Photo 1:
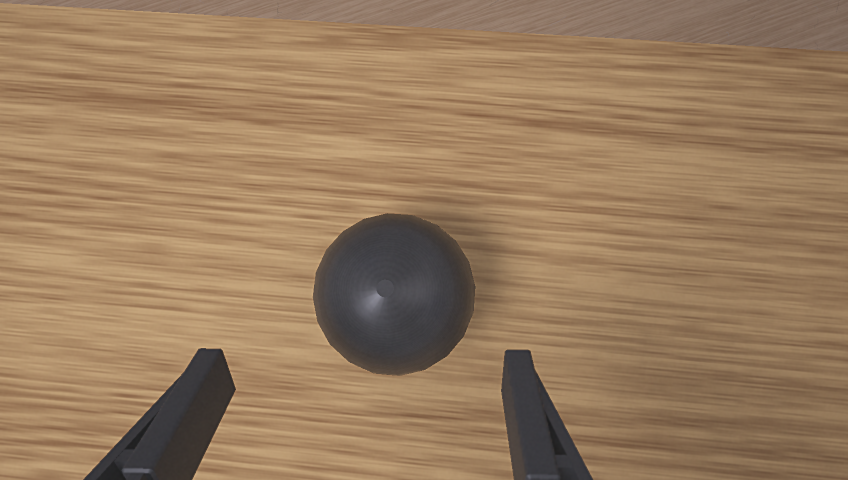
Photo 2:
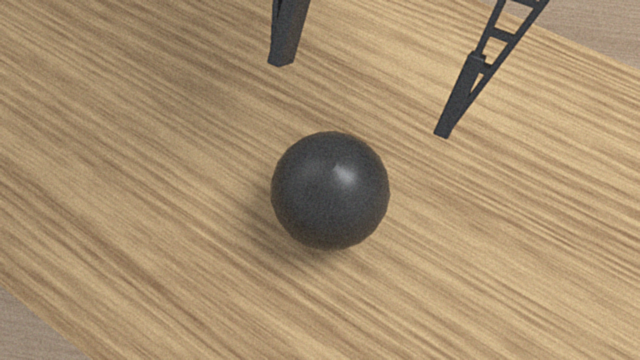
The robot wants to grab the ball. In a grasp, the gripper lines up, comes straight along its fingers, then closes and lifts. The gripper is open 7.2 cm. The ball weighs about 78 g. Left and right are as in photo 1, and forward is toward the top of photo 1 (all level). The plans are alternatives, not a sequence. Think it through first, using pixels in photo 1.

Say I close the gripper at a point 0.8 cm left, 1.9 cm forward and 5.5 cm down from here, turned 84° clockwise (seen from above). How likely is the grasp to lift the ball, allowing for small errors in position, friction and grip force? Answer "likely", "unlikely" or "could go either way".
Open fingertips: (361, 212) and (376, 398)
Their height above the table: 3.5 cm
Way in: clear.
The fingers overlap it by 2.2 cm from their tips.
Width at the pads: 5.8 cm
Once gripped, the pads press on it about 15° from head-on.
Weight: about 78 g
Center of mass: (395, 292)
The pads can hold that.
Answer: likely

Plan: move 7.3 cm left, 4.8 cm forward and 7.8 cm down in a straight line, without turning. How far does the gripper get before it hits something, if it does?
Path of the gripper's tip: (364, 370) to (235, 238)
Height above the table: 8.9 cm to 1.1 cm
After 4.0 cm, a finger hits the ball at (415, 325).
Answer: About 4.0 cm

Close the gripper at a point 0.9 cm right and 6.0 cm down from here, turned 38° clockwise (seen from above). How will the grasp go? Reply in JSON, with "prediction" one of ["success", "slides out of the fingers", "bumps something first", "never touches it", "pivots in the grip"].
Open fingertips: (342, 294) and (486, 410)
Their height above the table: 2.9 cm
Way in: a finger hits the ball at (318, 304).
Answer: {"prediction": "bumps something first"}

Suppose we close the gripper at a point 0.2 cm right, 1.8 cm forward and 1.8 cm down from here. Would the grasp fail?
Open fingertips: (267, 301) and (500, 301)
Their height above the table: 7.1 cm
Way in: clear.
Between the pads: nothing. They close 0.6 cm short of it.
Answer: Yes.

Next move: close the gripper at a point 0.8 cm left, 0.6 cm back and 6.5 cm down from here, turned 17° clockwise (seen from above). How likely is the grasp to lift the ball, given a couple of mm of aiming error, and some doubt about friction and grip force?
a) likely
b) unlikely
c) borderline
Open fingertips: (287, 339) and (457, 393)
Their height above the table: 2.5 cm
Way in: clear.
The fingers overlap it by 0.8 cm from their tips.
They only catch its edge, so the first finger pushes it aside.
Answer: b
